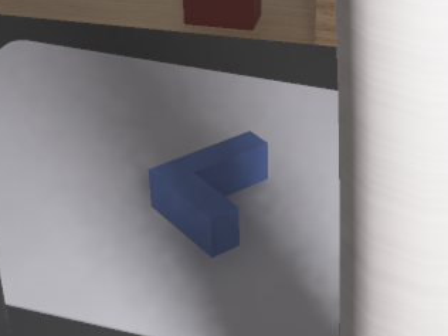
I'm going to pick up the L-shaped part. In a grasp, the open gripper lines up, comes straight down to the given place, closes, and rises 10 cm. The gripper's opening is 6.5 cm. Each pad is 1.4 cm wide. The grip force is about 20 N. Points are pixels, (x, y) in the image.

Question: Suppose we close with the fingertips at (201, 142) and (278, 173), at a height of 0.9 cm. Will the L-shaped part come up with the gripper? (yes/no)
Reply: yes
